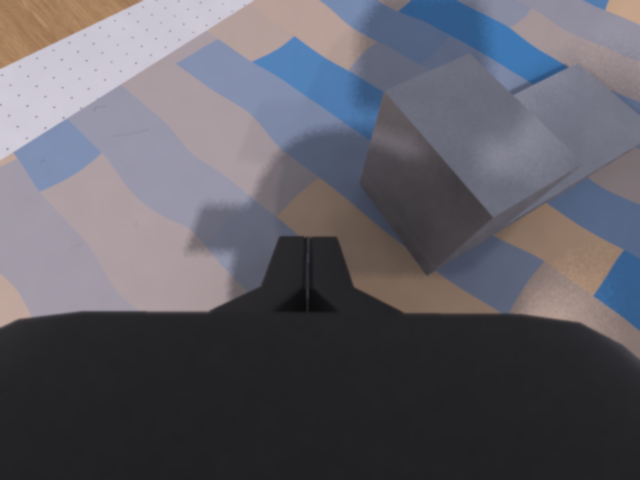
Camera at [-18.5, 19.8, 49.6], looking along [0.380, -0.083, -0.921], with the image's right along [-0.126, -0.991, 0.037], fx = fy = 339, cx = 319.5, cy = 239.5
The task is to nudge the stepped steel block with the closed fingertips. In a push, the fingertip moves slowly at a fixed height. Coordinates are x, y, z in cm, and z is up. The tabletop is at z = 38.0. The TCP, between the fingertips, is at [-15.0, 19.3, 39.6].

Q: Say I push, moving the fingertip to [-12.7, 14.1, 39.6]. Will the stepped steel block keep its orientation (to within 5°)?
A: Yes
